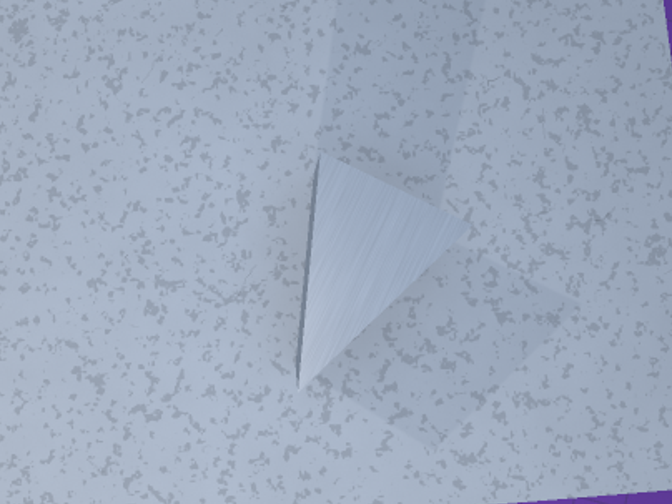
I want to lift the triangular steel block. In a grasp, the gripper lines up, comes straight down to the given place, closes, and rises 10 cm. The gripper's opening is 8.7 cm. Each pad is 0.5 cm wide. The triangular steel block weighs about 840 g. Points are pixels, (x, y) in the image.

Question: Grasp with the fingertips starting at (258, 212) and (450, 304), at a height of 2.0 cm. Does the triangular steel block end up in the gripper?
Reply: Yes
